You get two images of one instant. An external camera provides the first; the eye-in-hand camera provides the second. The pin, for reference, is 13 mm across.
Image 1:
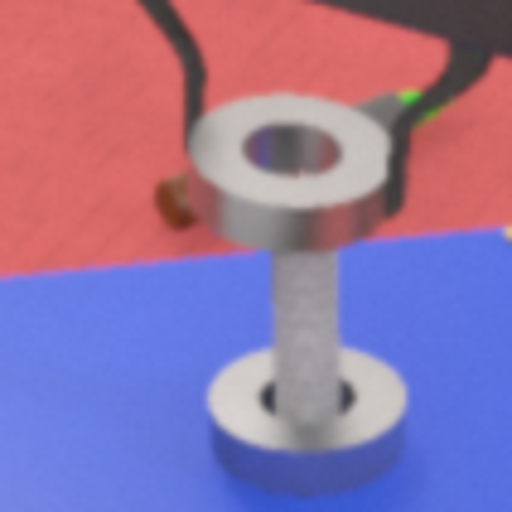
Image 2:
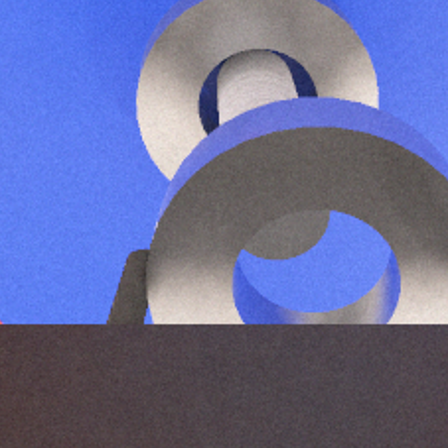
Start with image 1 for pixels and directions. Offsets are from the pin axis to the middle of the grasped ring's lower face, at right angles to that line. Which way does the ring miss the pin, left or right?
left

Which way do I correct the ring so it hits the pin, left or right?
right

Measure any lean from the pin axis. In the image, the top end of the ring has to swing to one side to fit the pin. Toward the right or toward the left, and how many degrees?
Toward the left, 4°

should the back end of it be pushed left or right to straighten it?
left

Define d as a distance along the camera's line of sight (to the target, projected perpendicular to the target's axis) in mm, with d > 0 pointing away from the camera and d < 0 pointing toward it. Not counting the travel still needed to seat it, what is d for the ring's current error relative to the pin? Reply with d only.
4.8

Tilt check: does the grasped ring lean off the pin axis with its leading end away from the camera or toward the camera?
away

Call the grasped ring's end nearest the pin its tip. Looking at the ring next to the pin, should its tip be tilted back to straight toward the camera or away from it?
Its tip should be tilted back toward the camera.
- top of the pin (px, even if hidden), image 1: (303, 220)
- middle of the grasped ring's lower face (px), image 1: (289, 198)
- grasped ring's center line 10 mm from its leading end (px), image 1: (291, 153)
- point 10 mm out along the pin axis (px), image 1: (301, 173)
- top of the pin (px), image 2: (278, 214)
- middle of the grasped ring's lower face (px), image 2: (313, 244)
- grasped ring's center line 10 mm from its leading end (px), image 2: (316, 282)
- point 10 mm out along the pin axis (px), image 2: (285, 252)
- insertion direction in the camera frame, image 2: [-0.09, -0.39, 0.92]
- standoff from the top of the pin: 2.1 mm
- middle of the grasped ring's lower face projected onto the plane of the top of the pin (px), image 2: (311, 237)
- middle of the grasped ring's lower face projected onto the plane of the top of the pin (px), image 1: (290, 207)

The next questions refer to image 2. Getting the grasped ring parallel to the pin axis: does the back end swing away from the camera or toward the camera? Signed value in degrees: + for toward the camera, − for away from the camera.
-3

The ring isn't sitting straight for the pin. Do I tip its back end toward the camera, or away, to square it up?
Away
